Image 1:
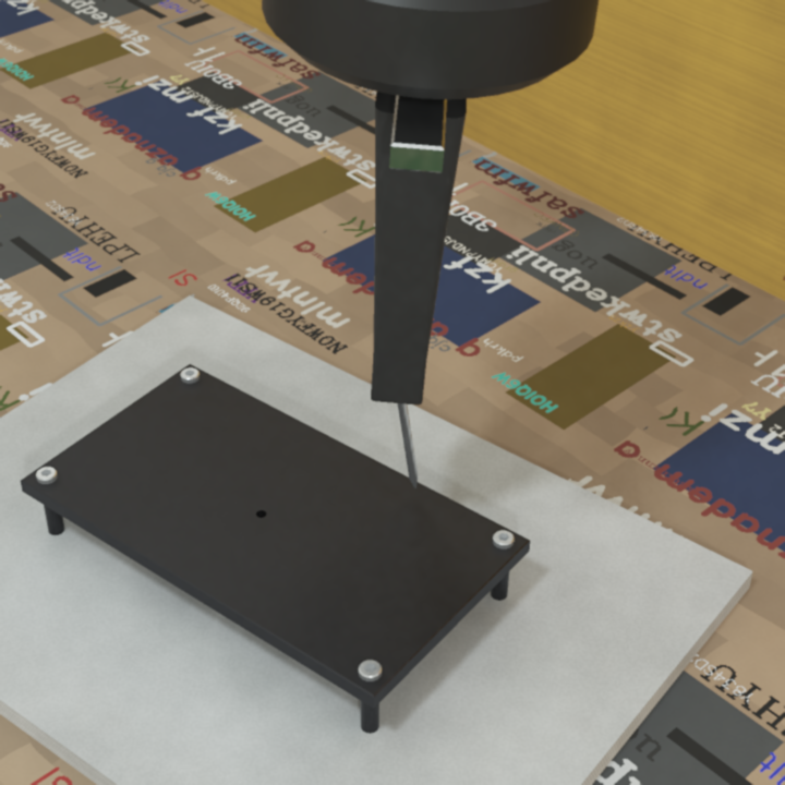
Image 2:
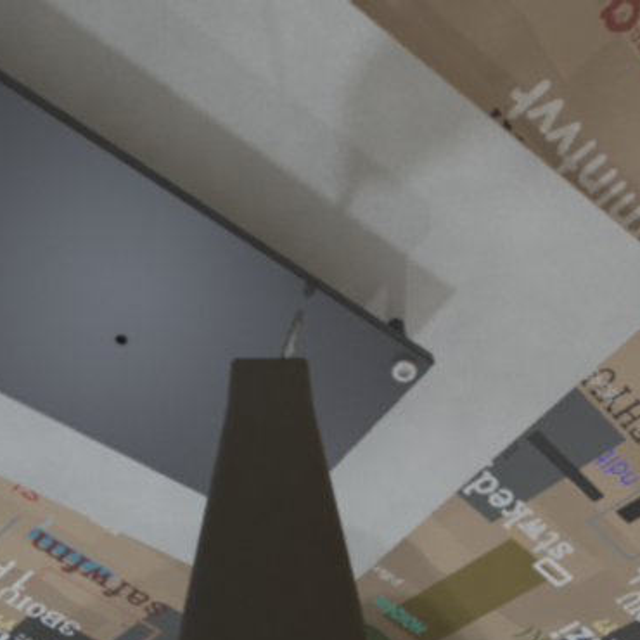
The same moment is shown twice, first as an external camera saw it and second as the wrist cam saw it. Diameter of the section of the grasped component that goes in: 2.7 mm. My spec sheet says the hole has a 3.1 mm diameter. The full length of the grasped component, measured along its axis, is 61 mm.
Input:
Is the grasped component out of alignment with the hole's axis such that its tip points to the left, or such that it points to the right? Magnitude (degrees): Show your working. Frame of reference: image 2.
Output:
Tip at (301, 309)
20 mm back along its center line: (287, 353)
If it were straight, that would be at (300, 355)
The difference has a component of 13.2 px to the left
At about 4.8 px/mm, that's 13.2 / 4.8 = 2.8 mm
Its rear end leans asin(2.8 / 20) = 8° that way, so its tip points to the right
Final answer: right, 8 deg
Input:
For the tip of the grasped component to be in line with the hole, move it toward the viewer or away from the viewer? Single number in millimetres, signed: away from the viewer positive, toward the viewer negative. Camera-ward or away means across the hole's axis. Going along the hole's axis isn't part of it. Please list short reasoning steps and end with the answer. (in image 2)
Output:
Image 2: tip at (301, 309), hole at (121, 339)
Image 1: tip at (415, 487), hole at (261, 514)
Let g be the gap along the axis, d the offset away from image 2's camera, and s the offset to the right in image 2
s ≈ 39.3 mm
In image 2 it looks -22.2 mm out along the axis: 0.55 g + 0.82 d - 0.16 s = -22.2
In image 1 it looks 4.5 mm out along the axis: 0.73 g - 0.63 d - 0.28 s = 4.5
Solving: g = 2.8 mm, d = -21.3 mm
Final answer: 21.3
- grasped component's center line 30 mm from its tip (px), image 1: (402, 406)
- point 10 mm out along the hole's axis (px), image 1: (259, 488)
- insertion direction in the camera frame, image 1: [-0.01, 0.78, 0.63]
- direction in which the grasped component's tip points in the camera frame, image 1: [0.12, 0.79, 0.61]
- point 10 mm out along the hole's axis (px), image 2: (112, 362)
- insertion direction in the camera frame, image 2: [0.01, -0.58, 0.81]
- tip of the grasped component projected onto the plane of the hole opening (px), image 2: (301, 303)
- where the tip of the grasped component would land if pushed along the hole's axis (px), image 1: (415, 495)
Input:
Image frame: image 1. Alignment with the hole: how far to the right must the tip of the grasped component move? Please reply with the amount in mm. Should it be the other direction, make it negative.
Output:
-44.1
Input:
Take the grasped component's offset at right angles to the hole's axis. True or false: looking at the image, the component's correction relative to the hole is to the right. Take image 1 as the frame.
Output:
False
